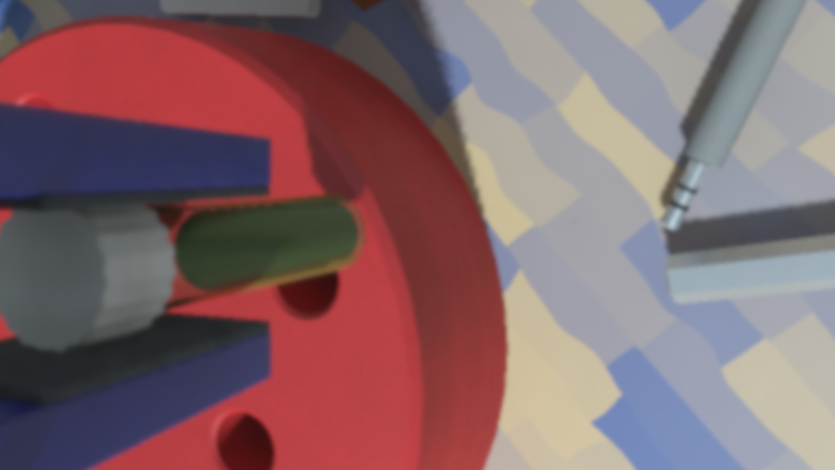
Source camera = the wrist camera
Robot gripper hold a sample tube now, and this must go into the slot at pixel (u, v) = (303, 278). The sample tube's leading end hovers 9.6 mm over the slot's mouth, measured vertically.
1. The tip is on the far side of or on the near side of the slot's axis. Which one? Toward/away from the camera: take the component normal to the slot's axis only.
Near side
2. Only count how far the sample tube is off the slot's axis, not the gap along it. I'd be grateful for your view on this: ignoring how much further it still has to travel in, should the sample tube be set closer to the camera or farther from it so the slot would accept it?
farther
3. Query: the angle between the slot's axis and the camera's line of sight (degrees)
31°
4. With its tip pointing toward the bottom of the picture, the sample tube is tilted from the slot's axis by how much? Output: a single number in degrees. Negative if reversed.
1
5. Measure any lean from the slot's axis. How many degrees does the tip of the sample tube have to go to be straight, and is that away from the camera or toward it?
5°, toward the camera
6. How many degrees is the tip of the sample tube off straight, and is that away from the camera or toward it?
5°, away from the camera
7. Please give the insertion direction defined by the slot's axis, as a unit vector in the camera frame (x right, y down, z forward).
[0.57, -0.05, 0.82]
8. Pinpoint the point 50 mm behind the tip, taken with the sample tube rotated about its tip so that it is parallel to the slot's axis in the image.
(148, 272)
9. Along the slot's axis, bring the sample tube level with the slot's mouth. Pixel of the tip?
(358, 226)
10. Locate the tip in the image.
(332, 232)
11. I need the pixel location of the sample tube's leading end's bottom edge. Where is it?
(341, 265)
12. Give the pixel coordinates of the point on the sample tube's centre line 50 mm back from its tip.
(172, 255)
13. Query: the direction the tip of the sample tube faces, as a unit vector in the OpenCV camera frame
[0.50, 0.00, 0.87]
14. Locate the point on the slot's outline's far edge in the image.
(273, 286)
